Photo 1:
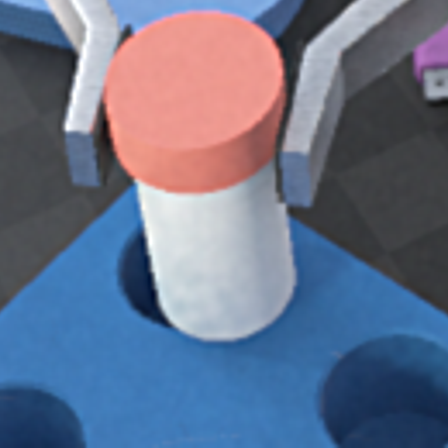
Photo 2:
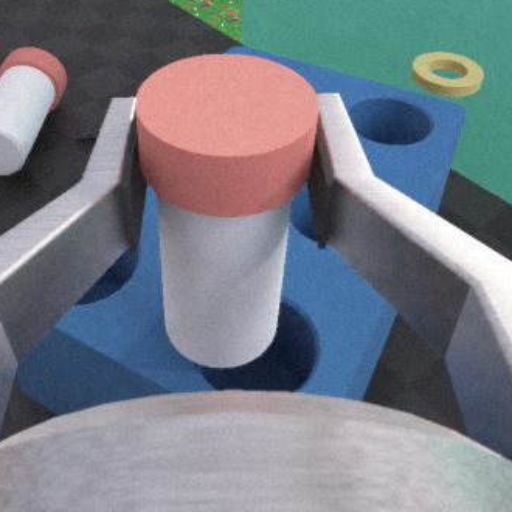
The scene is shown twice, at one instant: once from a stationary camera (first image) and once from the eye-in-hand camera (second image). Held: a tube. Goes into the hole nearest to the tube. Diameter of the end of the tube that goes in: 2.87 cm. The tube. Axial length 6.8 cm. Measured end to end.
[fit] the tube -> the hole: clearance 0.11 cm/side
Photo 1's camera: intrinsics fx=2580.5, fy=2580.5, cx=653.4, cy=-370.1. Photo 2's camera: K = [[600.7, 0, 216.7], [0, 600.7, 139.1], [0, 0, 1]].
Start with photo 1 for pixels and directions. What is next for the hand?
Shift the tube 0.0064 m to the left and 0.0079 m further from the camera. Then slide it straight in.
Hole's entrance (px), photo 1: (193, 264)
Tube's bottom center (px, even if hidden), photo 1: (227, 285)
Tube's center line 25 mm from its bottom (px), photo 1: (215, 213)
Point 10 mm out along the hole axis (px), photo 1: (189, 236)
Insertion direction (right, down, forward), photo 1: [-0.03, 0.76, 0.65]
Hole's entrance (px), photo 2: (254, 342)
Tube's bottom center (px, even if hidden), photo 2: (220, 319)
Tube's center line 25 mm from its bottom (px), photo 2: (222, 253)
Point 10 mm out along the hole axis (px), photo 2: (256, 317)
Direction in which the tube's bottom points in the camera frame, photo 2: [-0.01, 0.79, 0.61]
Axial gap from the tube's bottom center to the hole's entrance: 0.0016 m
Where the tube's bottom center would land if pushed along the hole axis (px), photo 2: (220, 323)
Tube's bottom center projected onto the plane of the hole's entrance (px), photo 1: (227, 289)
